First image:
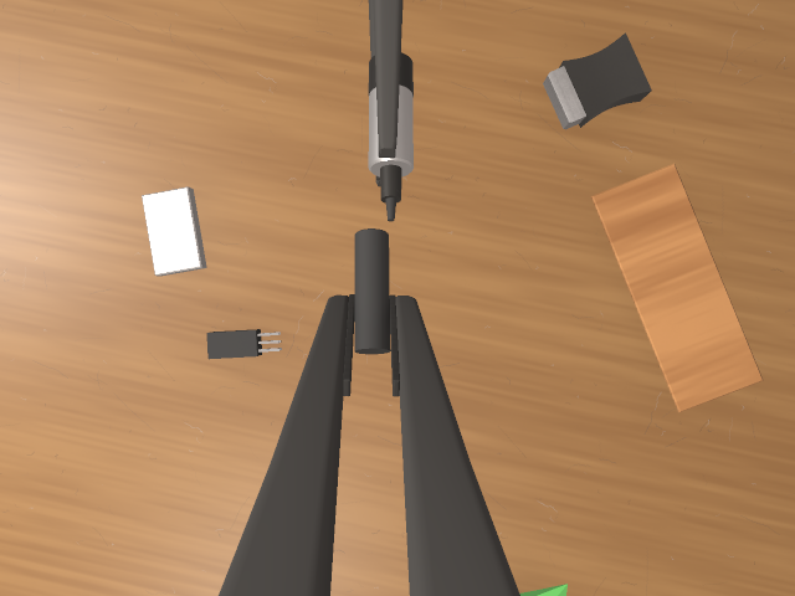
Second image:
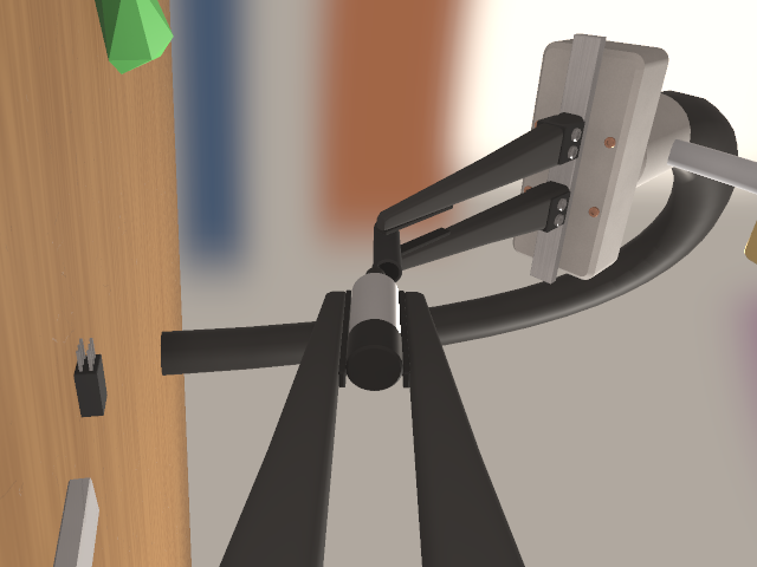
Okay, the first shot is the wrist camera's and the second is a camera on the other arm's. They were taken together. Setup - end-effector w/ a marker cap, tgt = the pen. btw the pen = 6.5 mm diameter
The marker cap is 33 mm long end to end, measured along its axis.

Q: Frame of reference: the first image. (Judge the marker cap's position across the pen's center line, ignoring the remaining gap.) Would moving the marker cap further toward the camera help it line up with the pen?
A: No
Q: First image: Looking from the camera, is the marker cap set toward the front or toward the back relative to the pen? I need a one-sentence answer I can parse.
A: It is set toward the front.
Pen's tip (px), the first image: x=391, y=220
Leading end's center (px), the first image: x=371, y=234
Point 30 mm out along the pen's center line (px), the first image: x=391, y=322
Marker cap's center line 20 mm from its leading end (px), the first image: x=372, y=304
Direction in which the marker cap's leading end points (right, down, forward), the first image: [-0.01, -0.97, 0.26]
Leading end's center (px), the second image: x=387, y=272
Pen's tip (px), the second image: x=375, y=265
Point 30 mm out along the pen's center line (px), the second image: x=375, y=225
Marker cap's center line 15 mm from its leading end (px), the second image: x=387, y=251
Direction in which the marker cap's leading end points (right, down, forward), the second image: [-0.01, 0.50, -0.87]
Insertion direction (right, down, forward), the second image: [-0.01, 0.49, -0.87]
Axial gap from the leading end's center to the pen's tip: 5.8 mm
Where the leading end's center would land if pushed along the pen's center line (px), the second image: x=387, y=281
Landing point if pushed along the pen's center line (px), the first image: x=372, y=214
